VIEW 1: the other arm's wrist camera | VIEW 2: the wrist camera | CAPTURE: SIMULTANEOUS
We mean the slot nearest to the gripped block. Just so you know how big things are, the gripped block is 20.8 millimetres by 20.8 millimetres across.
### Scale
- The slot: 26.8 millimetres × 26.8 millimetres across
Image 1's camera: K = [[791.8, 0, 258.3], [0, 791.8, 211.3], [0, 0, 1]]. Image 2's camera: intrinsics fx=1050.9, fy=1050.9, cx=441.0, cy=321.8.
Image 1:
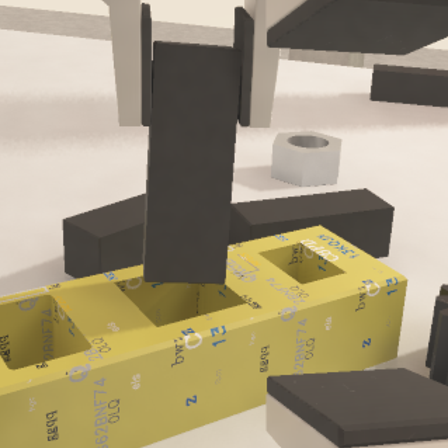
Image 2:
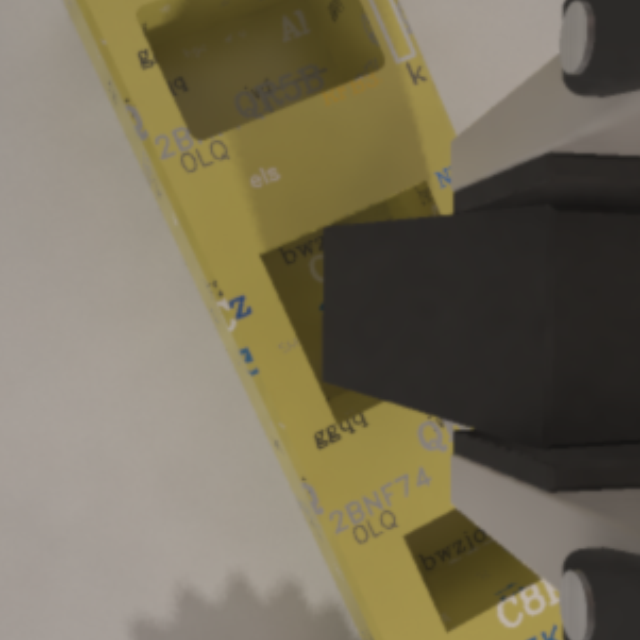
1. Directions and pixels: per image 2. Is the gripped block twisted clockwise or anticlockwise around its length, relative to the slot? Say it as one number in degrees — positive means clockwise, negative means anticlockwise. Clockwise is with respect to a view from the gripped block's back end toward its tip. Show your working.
Across its tip, its midline runs from [391, 374] to [393, 233]
Matched to the slot, that would run from [418, 367] to [366, 239]
So it's rolled about 25° clockwise
Final answer: 25
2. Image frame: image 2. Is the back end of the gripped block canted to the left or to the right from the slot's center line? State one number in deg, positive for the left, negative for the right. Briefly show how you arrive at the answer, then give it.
Tip at [392, 304]
50 mm back along its center line: [591, 322]
If it were straight, that would be at [516, 295]
The difference has a component of 77.2 px to the right
At about 9.85 px/mm, that's 77.2 / 9.85 = 7.8 mm
Its back end leans asin(7.8 / 50) = 9° that way, so its tip points to the left
Final answer: -9
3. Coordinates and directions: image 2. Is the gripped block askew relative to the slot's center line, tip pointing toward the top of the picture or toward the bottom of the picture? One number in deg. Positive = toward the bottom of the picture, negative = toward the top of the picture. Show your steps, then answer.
Tip at [392, 304]
50 mm back along its center line: [591, 322]
If it were straight, that would be at [516, 295]
The difference has a component of 26.3 px toward the bottom of the picture
At about 10.58 px/mm, that's 26.3 / 10.58 = 2.5 mm
Its back end leans asin(2.5 / 50) = 3° that way, so its tip points toward the top of the picture
Final answer: -3
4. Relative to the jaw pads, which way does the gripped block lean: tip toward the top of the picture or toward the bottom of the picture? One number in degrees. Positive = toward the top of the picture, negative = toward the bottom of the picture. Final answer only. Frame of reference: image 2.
3
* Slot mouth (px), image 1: [179, 292]
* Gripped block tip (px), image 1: [182, 271]
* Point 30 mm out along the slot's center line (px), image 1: [181, 188]
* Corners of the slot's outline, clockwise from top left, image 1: [113, 282], [199, 262], [248, 302], [156, 327]
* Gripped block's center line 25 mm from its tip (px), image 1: [187, 179]
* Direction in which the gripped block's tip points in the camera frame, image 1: [-0.08, 0.97, 0.23]
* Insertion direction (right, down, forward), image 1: [-0.05, 0.92, 0.38]
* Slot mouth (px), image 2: [382, 301]
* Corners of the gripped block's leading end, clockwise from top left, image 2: [326, 231], [457, 235], [455, 373], [324, 376]
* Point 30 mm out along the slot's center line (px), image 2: [438, 296]
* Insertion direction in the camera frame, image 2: [-0.28, 0.00, 0.96]
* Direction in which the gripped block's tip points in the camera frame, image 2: [-0.42, -0.05, 0.90]
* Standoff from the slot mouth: 6.4 mm
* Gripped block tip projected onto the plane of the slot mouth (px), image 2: [382, 305]
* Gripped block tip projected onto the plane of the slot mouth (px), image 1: [182, 292]
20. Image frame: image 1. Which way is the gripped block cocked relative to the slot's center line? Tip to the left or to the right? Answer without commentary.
Left
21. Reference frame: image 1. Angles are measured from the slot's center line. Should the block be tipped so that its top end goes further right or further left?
left
